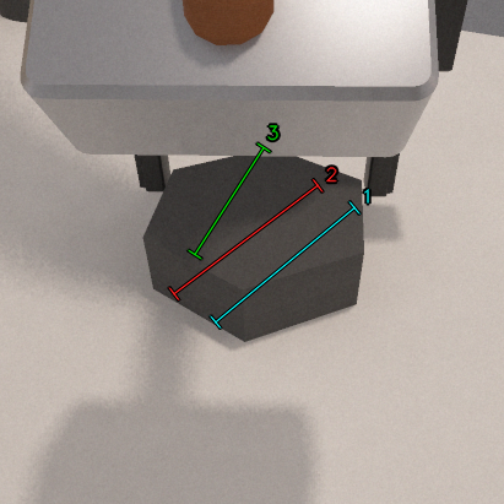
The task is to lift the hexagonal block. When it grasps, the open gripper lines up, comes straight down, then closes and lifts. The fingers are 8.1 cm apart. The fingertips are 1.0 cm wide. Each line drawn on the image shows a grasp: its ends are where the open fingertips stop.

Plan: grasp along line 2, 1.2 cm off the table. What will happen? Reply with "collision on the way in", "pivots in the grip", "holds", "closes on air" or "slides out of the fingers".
holds
